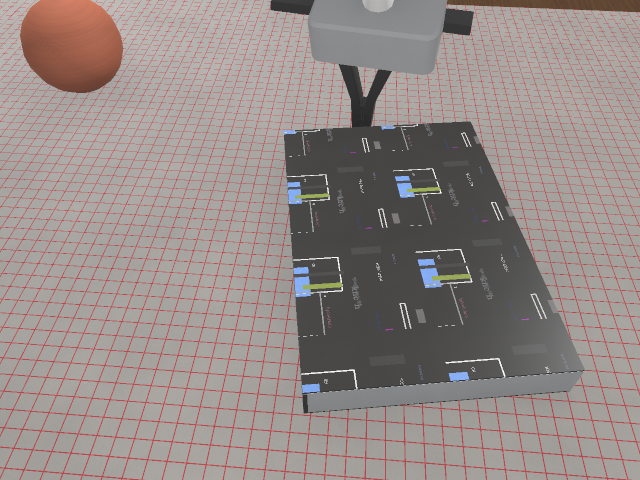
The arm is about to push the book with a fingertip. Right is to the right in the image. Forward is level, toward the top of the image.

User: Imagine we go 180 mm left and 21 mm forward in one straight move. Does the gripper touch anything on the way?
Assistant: No
